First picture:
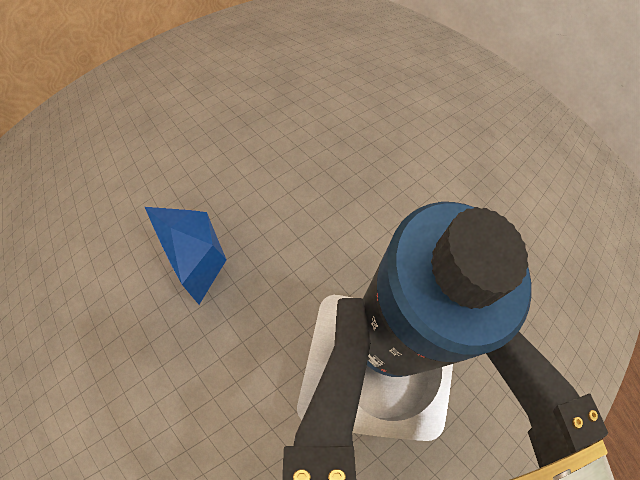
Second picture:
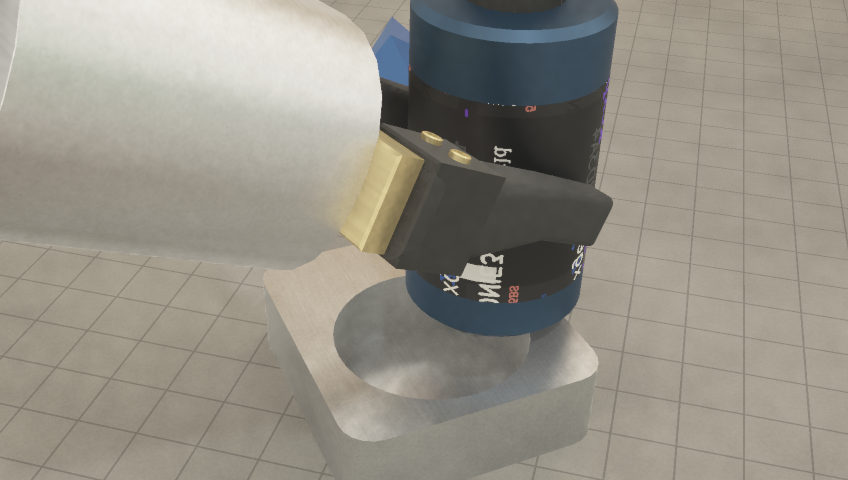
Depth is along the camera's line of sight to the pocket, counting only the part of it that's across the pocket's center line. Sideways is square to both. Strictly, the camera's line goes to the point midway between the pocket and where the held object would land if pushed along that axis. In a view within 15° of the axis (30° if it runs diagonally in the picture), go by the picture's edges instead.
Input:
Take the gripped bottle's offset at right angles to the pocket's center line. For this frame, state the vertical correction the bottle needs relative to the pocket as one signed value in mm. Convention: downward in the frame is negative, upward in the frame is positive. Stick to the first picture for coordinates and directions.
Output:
-18 mm

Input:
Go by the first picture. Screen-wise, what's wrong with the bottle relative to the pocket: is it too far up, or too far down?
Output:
It's too far up on the screen.
